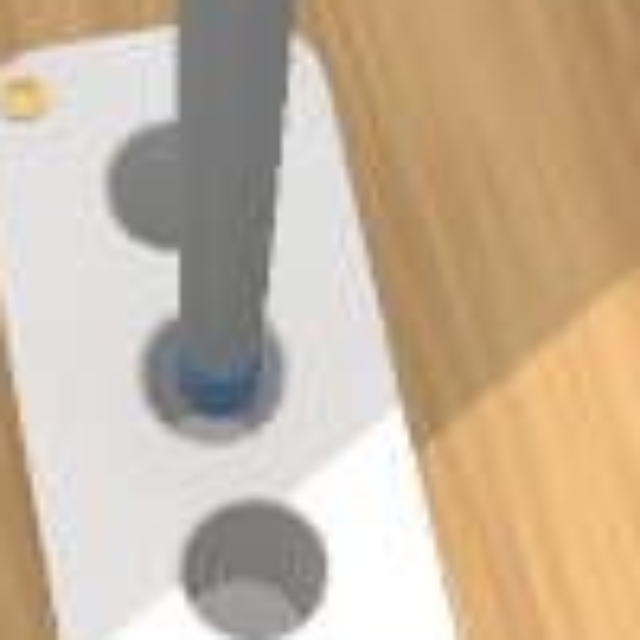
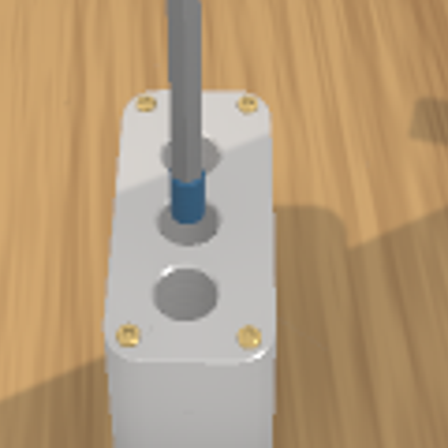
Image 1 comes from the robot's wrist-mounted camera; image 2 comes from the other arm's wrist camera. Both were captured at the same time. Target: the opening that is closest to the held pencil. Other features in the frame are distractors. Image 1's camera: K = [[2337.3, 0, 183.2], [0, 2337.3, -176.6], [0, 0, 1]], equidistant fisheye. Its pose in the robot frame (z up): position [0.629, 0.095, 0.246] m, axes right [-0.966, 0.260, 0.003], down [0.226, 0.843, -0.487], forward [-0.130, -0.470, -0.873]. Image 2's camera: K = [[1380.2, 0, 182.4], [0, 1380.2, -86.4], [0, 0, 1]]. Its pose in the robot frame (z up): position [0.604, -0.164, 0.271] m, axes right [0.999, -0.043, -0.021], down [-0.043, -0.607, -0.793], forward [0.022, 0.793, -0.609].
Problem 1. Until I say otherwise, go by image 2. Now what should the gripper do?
It's lined up and straight, so guide it straight in.
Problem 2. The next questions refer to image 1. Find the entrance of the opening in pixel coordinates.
[214, 371]
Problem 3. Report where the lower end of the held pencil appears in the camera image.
[219, 383]
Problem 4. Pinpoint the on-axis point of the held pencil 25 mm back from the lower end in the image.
[222, 304]
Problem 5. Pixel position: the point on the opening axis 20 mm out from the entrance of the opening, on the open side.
[218, 309]
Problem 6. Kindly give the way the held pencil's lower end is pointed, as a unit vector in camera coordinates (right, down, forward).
[0.00, 0.49, 0.87]
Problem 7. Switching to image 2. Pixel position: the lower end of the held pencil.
[187, 214]
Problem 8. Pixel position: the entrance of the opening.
[188, 219]
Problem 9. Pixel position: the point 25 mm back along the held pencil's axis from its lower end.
[186, 136]
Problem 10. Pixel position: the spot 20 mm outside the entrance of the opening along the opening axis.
[186, 157]
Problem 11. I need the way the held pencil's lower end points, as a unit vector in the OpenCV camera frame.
[0.01, 0.79, 0.61]
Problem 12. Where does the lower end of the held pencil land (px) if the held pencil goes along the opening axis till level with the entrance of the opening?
[187, 214]
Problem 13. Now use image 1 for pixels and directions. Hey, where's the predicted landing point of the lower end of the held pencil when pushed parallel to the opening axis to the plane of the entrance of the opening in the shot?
[219, 384]
